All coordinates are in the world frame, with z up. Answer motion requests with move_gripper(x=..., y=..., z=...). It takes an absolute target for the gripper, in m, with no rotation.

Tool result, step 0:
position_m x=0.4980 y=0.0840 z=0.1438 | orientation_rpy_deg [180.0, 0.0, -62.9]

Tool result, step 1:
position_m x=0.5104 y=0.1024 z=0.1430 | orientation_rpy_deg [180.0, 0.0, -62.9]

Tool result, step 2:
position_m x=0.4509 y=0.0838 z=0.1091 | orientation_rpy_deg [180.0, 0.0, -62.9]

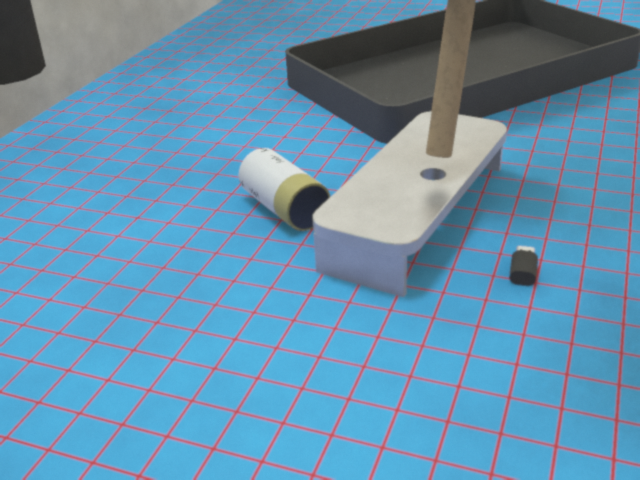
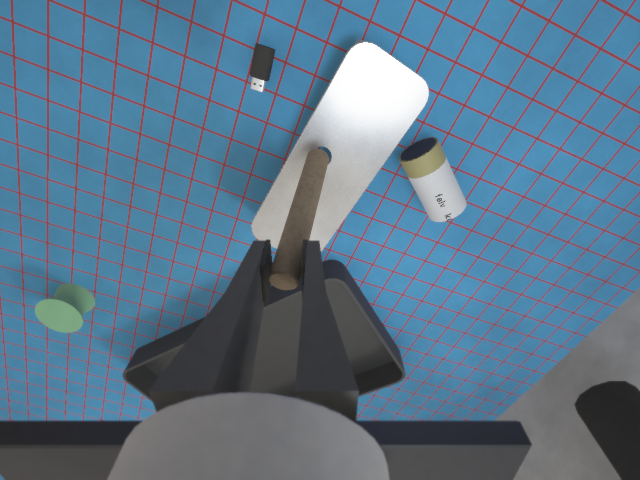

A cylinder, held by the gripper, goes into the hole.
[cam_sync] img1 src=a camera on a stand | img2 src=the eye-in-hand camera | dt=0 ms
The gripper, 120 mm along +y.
move_gripper(x=0.4509, y=0.2038, z=0.1091)
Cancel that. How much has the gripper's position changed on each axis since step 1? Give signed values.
x=-0.0595 y=-0.0186 z=-0.0339
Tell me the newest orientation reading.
[180.0, 0.0, -62.9]
